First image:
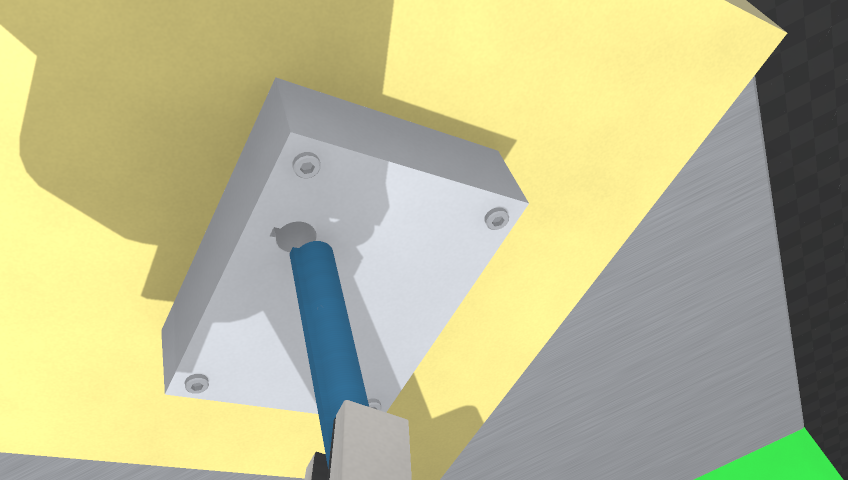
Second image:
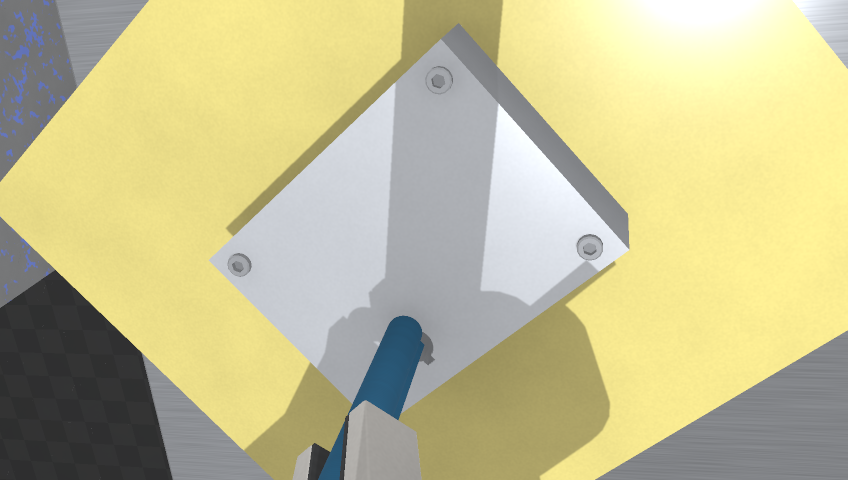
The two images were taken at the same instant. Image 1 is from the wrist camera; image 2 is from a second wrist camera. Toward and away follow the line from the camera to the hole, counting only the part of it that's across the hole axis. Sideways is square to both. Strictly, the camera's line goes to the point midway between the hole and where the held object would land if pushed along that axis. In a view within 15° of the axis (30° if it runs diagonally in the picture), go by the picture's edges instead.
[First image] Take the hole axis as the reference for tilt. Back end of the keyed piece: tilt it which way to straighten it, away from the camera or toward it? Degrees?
Toward the camera, 3°

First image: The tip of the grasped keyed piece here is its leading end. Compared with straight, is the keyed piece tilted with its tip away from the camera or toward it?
It's tilted with its tip toward the camera.

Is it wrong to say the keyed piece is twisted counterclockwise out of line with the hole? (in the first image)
No

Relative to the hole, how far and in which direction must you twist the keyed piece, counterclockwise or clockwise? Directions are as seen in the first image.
Twist it 3° clockwise.

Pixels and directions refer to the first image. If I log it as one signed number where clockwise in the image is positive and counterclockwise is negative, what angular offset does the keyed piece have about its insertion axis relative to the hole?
-3°

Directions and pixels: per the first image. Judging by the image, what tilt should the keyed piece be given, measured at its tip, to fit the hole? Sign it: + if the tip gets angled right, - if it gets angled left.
-2°

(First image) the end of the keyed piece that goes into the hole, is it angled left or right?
right

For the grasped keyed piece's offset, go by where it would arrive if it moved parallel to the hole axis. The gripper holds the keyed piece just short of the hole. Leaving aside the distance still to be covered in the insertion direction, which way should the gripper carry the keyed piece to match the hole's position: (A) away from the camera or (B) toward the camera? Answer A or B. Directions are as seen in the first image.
B

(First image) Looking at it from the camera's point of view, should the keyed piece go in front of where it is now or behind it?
front

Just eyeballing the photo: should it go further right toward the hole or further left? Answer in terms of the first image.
It should go further left.

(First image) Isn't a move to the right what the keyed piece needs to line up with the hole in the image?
No

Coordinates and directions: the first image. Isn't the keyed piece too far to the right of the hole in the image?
Yes
